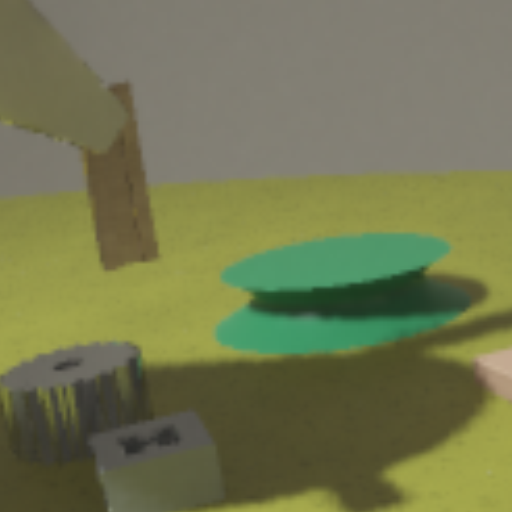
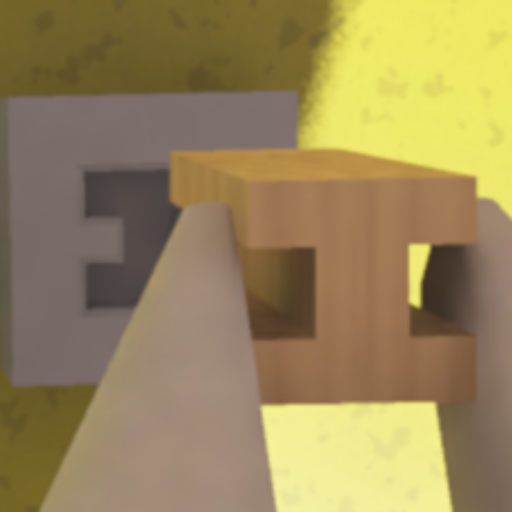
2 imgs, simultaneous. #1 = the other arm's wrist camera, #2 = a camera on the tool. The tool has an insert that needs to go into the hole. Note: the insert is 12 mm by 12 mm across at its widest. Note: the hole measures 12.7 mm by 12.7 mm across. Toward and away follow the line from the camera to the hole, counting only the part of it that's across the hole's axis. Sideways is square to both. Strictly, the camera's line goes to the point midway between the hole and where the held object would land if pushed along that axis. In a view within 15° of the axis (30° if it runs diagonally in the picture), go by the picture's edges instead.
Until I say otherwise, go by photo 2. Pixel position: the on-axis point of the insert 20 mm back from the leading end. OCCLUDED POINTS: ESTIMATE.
(301, 259)

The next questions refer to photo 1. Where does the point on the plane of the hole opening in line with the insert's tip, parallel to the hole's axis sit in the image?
(162, 437)

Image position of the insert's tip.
(130, 262)

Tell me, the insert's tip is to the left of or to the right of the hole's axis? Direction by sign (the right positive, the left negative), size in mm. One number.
+3.3

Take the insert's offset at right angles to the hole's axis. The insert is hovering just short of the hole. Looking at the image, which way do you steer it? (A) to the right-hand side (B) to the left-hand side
B

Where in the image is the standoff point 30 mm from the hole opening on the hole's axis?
(124, 315)

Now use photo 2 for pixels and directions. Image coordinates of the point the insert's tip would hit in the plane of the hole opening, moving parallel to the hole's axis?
(162, 204)

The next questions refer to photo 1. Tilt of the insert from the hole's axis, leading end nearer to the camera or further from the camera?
Nearer

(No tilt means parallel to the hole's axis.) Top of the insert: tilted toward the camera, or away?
Away

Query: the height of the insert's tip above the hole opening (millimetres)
41.6

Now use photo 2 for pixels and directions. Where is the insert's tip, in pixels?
(254, 233)

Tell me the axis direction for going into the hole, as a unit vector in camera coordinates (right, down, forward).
[-0.04, -0.11, 0.99]

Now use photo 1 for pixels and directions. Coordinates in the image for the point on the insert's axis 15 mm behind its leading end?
(117, 196)

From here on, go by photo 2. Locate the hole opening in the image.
(154, 239)

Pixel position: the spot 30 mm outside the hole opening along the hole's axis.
(214, 265)

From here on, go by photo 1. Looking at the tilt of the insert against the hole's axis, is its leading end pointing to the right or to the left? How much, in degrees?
1 degree right

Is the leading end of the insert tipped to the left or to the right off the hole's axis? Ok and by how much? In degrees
1 degree right

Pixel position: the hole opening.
(149, 439)
